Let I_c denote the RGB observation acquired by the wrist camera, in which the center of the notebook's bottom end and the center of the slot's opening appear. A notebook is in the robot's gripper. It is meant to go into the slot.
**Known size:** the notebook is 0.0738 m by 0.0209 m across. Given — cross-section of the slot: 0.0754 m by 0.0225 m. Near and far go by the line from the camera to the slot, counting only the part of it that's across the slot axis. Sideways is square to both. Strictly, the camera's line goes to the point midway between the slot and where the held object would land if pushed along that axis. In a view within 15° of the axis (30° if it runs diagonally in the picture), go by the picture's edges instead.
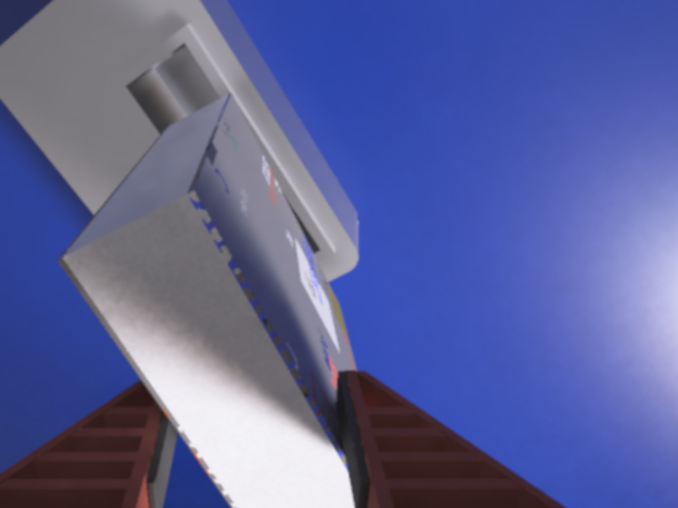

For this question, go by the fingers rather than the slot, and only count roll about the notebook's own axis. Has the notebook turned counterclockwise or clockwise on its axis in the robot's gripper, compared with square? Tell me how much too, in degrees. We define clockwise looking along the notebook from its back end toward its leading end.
Counterclockwise, 27 degrees
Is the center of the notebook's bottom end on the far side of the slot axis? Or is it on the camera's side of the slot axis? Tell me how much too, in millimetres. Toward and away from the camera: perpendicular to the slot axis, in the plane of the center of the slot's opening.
Far side, 6.1 mm
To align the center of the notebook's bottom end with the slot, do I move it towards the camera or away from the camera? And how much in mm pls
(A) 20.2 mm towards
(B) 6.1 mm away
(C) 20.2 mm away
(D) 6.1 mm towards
D
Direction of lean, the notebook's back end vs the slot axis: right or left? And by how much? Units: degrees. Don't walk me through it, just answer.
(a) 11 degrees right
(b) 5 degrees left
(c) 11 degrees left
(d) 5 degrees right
d
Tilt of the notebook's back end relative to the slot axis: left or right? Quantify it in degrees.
Right, 5 degrees
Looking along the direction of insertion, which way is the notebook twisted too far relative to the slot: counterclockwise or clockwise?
clockwise
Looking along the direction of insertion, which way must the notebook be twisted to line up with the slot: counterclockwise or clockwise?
counterclockwise
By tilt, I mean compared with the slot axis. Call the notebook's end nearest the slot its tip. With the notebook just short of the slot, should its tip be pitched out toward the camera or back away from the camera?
Out toward the camera
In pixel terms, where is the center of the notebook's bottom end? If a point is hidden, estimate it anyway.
(258, 221)
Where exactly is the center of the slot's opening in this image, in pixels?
(227, 172)
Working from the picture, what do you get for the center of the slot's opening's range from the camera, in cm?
19.0 cm
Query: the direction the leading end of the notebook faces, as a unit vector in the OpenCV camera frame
[0.00, -0.42, 0.91]
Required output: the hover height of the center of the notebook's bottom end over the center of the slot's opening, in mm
11.0 mm
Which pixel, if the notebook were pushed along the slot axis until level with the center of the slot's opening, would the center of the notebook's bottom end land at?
(263, 208)
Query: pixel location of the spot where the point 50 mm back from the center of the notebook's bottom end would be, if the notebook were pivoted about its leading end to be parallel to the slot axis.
(229, 307)
